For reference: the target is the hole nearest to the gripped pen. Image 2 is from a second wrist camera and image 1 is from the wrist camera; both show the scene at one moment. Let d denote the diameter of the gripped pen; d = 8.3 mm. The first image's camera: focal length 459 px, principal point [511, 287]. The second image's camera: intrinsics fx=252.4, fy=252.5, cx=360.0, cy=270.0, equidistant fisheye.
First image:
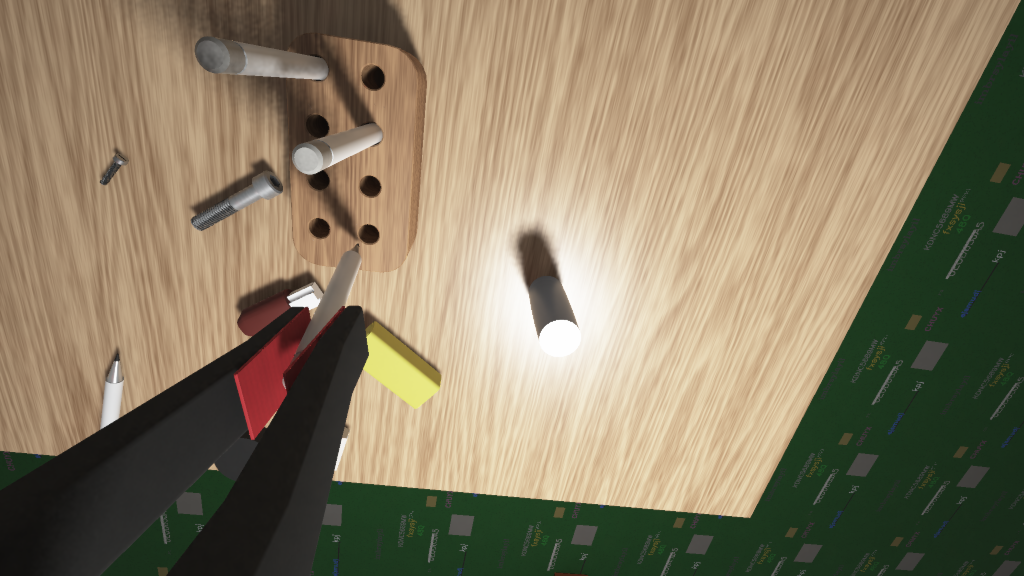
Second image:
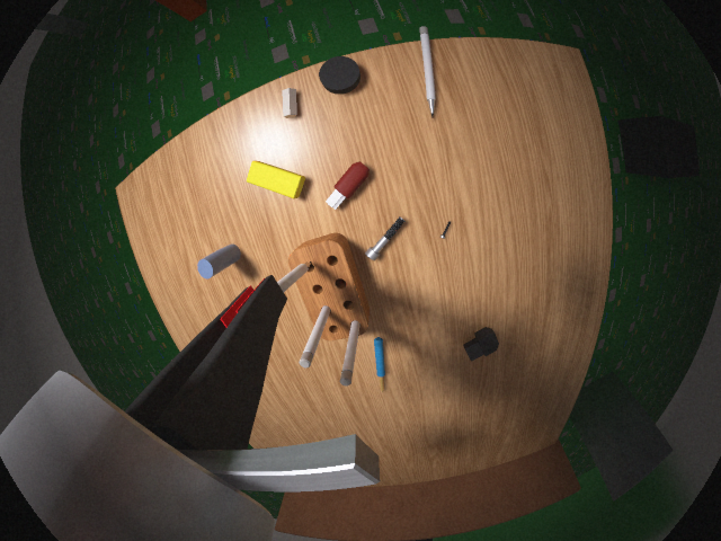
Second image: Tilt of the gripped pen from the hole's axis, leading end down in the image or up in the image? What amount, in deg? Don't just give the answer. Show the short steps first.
Leading end at [311, 261]
50 mm back along its center line: [285, 282]
If it were straight, that would be at [292, 284]
The difference has a component of 1.2 px up in the image
At about 1.34 px/mm, that's 1.2 / 1.34 = 0.9 mm
Its rear end leans asin(0.9 / 50) = 1° that way, so its leading end points down in the image
So: Down, 1°
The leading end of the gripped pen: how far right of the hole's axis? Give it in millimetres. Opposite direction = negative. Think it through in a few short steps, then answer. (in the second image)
Leading end at [311, 261], hole at [309, 267]
Gap along the axis ≈ 1.6 mm
Pushed straight in, it lands at [311, 261]
Its miss has a component of 2.9 px right
Scale that way ≈ 1.09 px/mm
Offset = 2.9 / 1.09 = 2.7 mm
So: 2.7
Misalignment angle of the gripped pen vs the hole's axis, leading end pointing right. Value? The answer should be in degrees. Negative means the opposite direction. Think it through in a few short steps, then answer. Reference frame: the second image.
Leading end at [311, 261]
50 mm back along its center line: [285, 282]
If it were straight, that would be at [292, 284]
The difference has a component of 7.0 px left
At about 1.34 px/mm, that's 7.0 / 1.34 = 5.2 mm
Its rear end leans asin(5.2 / 50) = 6° that way, so its leading end points right
So: 6
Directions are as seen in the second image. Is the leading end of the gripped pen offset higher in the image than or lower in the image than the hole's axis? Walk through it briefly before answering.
Leading end at [311, 261], hole at [309, 267]
Gap along the axis ≈ 1.6 mm
Pushed straight in, it lands at [311, 261]
Its miss has a component of 6.3 px up in the image
Scale that way ≈ 1.08 px/mm
Offset = 6.3 / 1.08 = 5.8 mm
So: Higher
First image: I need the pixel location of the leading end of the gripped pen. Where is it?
[358, 244]
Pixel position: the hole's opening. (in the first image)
[368, 234]
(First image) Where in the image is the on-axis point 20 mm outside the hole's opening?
[357, 248]
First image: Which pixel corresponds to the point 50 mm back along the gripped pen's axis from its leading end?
[336, 293]
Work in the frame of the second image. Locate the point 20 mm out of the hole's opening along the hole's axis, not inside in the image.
[302, 275]
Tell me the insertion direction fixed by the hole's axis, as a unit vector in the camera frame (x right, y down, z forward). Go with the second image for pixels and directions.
[0.08, -0.34, 0.94]
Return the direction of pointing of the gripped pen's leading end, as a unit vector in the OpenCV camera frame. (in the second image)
[0.18, -0.32, 0.93]
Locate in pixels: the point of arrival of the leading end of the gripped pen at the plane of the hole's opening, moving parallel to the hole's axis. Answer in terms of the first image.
[359, 243]
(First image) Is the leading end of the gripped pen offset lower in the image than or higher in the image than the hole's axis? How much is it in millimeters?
Lower, 4.1 mm
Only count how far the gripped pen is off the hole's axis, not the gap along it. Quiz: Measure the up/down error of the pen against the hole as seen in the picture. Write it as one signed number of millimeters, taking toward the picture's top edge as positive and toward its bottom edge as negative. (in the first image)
-4.1 mm
